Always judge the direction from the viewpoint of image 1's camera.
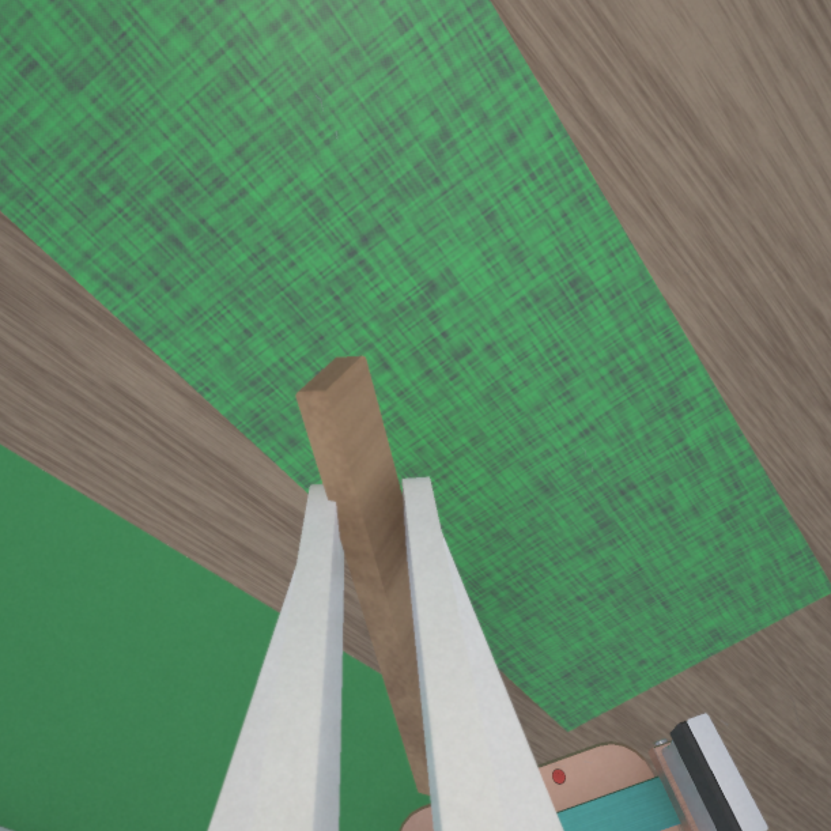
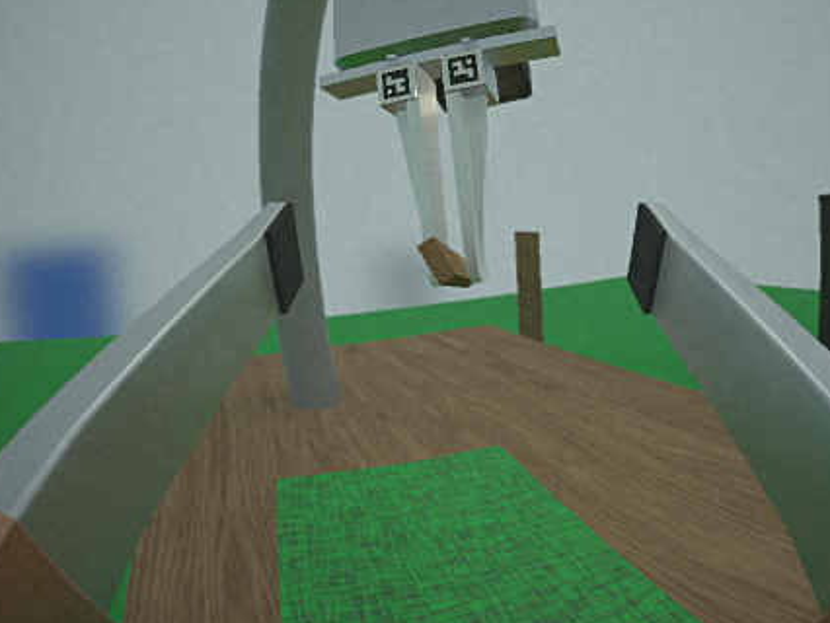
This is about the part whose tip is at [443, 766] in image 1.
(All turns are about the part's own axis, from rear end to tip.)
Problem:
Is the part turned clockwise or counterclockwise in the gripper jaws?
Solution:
Clockwise
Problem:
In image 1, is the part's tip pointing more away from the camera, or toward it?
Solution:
Away
